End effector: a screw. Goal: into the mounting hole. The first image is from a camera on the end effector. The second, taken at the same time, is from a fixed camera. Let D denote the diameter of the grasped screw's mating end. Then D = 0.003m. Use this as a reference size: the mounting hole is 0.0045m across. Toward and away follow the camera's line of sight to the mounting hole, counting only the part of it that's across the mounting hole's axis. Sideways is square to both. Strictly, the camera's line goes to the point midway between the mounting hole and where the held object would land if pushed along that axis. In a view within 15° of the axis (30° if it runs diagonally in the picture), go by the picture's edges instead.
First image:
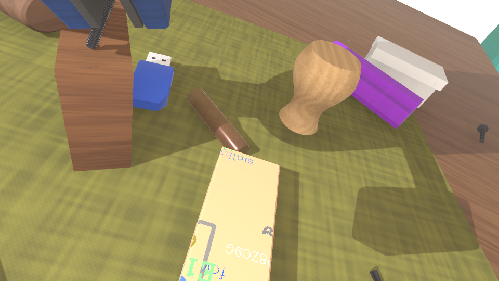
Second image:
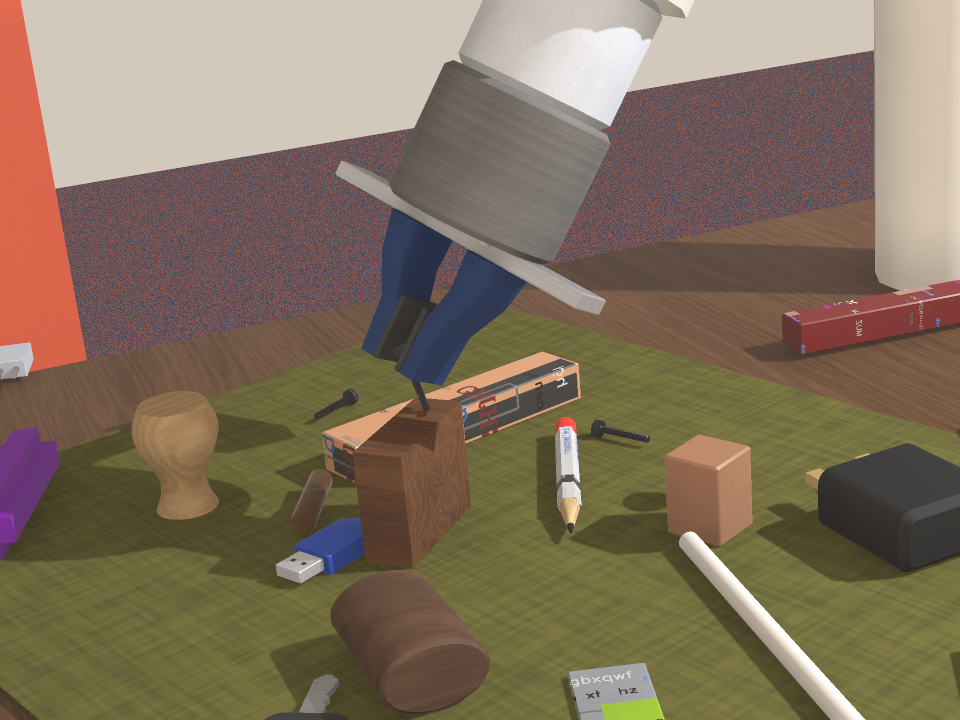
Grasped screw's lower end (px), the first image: (91, 46)
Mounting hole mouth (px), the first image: (96, 42)
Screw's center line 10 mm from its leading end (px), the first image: (102, 17)
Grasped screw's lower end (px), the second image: (427, 410)
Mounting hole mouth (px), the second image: (420, 414)
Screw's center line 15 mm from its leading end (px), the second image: (412, 373)
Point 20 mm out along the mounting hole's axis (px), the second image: (415, 363)
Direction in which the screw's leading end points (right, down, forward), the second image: [0.37, 0.92, 0.16]
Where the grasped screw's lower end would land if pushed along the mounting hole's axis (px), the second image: (427, 412)
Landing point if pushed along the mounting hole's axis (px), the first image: (91, 47)
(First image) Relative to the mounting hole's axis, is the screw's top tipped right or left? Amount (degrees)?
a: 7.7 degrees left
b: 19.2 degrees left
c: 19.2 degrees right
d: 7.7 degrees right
c
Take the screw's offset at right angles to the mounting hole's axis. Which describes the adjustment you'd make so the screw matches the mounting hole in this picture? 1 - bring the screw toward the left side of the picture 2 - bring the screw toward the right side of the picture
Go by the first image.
2
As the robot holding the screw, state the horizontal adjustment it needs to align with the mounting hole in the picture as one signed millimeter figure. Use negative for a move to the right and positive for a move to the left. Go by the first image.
-1.4 mm
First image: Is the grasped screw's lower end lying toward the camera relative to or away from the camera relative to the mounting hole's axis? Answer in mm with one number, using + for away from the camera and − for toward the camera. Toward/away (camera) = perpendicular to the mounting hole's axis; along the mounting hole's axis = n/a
-3.0
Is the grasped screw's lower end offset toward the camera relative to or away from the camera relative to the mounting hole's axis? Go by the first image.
Toward
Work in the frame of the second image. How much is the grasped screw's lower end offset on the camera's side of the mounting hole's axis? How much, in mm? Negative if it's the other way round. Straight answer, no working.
-2.1
